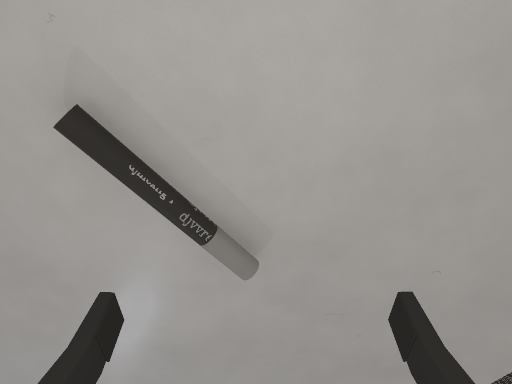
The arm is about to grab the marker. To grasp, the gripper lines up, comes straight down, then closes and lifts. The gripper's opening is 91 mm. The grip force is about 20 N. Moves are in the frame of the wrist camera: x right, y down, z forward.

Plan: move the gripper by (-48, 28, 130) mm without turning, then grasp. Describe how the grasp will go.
The fingers miss it, and close on air.

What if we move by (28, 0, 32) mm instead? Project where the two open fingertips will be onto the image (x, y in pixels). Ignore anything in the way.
(215, 280) and (428, 280)

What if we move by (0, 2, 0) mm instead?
(119, 311) and (392, 311)

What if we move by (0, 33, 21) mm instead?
(141, 371) and (371, 370)

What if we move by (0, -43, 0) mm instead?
(118, 178) and (391, 177)

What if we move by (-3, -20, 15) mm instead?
(128, 239) and (369, 238)

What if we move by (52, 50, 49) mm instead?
(269, 375) and (460, 375)

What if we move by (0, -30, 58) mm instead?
(165, 208) and (346, 207)
